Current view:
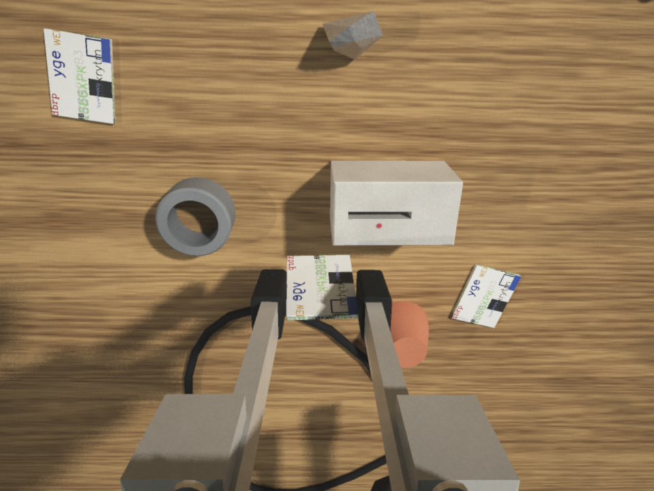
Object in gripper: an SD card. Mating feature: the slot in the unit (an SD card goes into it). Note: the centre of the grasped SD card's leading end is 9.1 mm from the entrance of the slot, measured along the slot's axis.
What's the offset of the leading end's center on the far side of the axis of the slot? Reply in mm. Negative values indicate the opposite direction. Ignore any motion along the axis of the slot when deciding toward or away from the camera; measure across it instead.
+9

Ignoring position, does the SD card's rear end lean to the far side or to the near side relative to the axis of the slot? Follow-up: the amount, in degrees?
11 deg to the far side

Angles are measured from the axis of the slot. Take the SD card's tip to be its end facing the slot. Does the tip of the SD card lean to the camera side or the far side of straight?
It leans to the camera side, by 11°.
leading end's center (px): [318, 257]
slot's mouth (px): [379, 215]
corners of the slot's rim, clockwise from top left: [348, 211], [411, 211], [411, 218], [348, 219]
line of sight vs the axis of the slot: 24 deg
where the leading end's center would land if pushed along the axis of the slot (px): [318, 246]
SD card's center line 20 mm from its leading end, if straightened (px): [319, 284]
